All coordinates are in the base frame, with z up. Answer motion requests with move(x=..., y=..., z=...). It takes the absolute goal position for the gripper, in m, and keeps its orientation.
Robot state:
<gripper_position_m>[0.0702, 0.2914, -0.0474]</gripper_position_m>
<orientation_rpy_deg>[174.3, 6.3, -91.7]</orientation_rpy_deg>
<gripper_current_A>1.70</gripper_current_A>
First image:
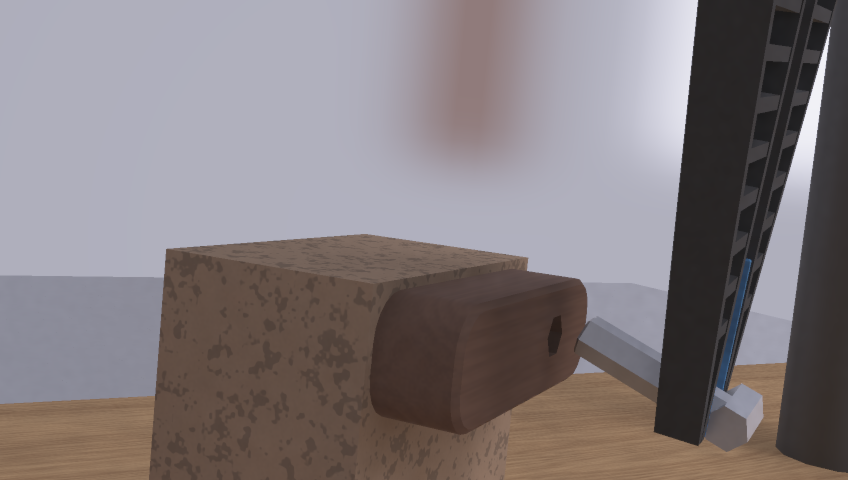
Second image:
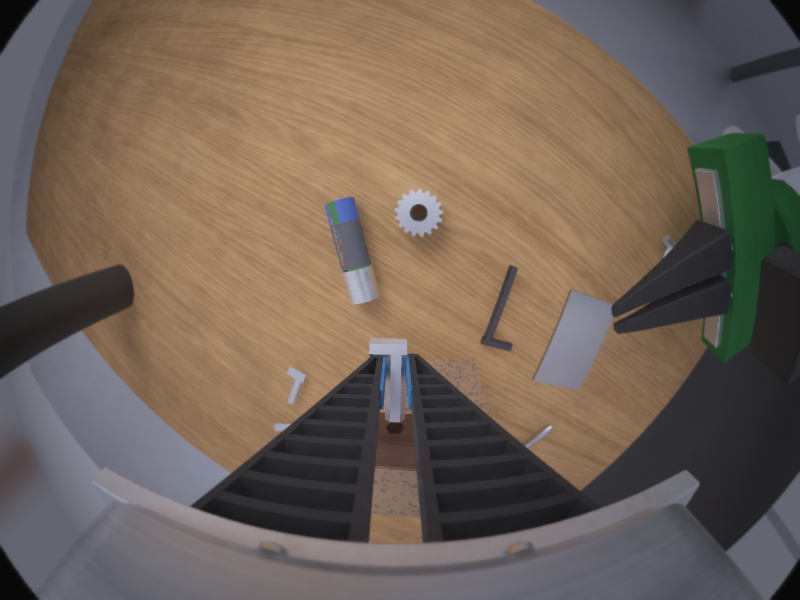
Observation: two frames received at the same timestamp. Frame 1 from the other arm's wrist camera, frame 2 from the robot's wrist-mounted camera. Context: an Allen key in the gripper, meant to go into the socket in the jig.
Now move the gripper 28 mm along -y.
move(x=0.0702, y=0.2634, z=-0.0474)
